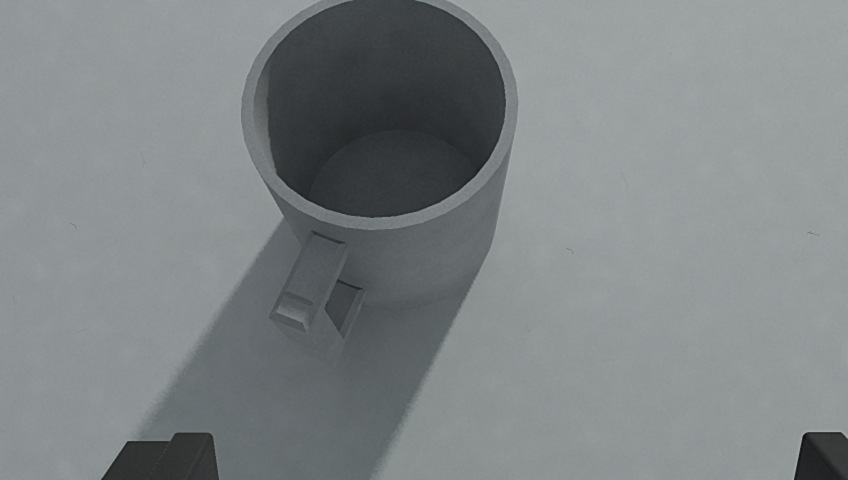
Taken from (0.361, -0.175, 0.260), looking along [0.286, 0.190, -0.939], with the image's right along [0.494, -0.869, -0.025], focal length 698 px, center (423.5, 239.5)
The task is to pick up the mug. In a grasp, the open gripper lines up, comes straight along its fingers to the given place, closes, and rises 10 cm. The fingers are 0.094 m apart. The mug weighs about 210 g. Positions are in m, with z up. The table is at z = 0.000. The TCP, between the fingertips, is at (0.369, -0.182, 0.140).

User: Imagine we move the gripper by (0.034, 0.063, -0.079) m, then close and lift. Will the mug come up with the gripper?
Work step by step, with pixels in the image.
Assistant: Open fingertips: (193, 267) and (503, 265)
Their height above the table: 0.061 m
Way in: clear.
The fingers overlap it by 0.023 m from their tips.
Width at the pads: 0.043 m
Once gripped, the pads press on it head-on.
Weight: about 210 g
Center of mass: (384, 189)
The pads can hold that.
Answer: Yes.
